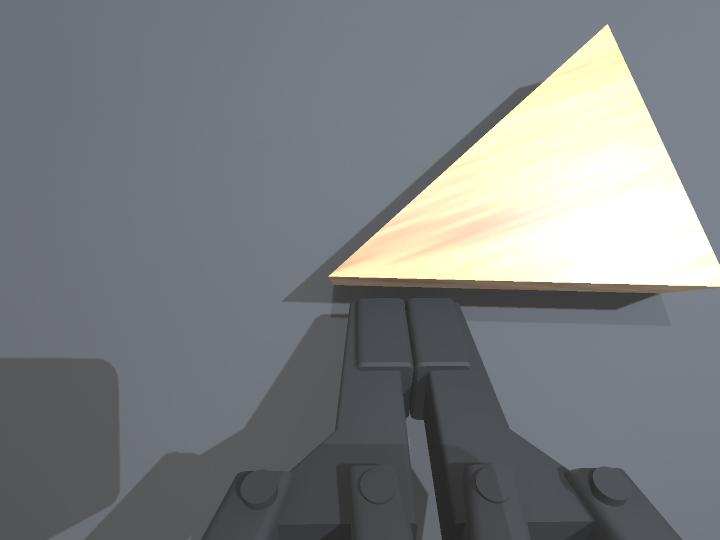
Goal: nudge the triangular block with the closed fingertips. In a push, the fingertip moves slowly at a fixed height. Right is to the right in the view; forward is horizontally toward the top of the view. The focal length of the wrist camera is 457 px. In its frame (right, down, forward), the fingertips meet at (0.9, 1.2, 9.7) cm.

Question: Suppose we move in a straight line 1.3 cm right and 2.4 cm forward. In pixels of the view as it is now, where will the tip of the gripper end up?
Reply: (461, 213)

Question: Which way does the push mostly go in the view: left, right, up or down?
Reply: up

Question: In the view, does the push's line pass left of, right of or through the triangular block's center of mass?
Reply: Left of it

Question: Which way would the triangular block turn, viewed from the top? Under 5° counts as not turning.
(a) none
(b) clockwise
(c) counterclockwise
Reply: b

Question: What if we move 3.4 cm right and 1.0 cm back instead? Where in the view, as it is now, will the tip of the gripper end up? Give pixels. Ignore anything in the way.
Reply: (565, 373)
